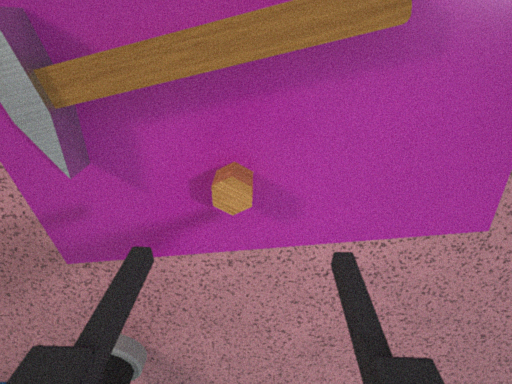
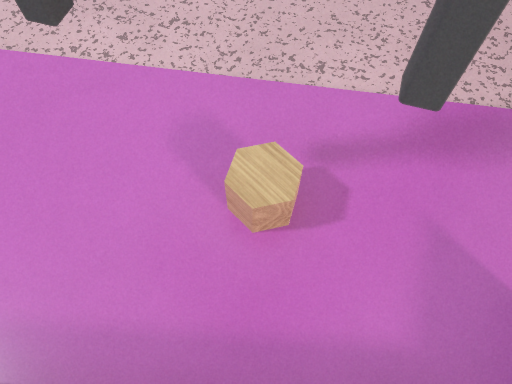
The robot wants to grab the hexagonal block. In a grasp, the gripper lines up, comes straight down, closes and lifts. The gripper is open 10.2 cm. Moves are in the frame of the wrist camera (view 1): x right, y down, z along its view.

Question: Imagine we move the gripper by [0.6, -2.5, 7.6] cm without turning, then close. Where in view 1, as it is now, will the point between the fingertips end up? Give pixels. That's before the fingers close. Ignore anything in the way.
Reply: [253, 205]

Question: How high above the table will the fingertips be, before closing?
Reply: 1.8 cm

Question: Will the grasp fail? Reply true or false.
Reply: true

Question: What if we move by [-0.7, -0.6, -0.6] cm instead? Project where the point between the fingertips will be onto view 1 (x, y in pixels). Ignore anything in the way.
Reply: [228, 247]

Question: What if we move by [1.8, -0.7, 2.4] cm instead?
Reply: [270, 237]

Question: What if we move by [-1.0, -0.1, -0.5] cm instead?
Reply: [224, 256]

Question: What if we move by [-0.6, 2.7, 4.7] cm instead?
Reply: [237, 278]
